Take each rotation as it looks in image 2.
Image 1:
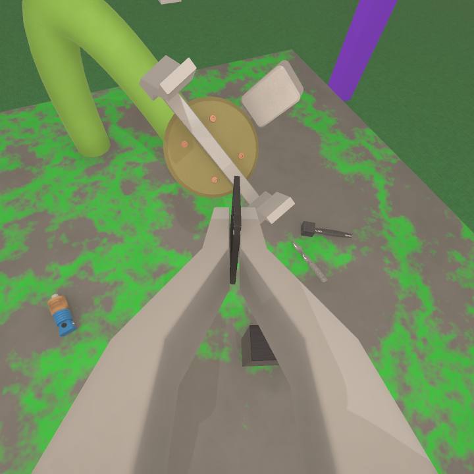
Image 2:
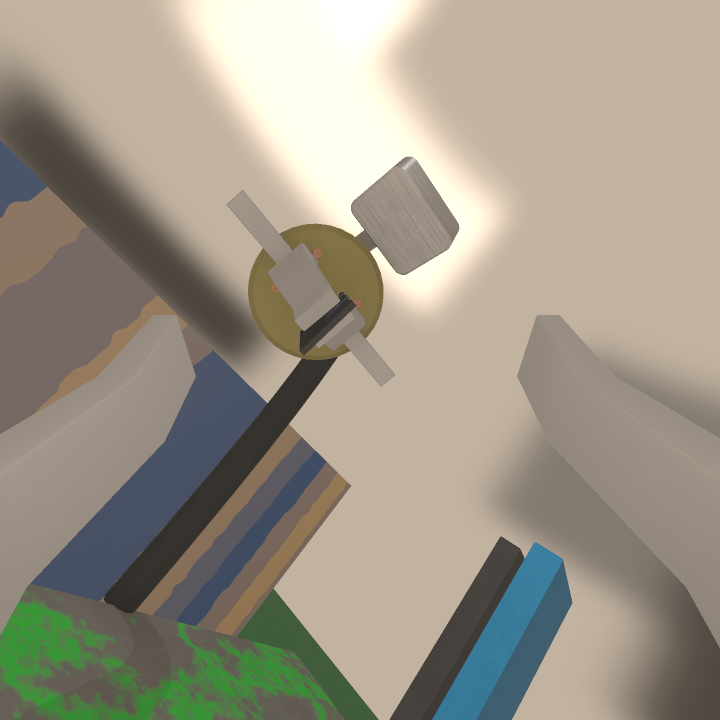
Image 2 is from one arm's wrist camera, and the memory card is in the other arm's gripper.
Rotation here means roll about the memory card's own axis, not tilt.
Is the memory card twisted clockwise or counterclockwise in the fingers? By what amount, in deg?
counterclockwise, 4.0 degrees

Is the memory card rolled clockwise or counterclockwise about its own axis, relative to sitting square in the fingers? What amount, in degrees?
counterclockwise, 4.0 degrees
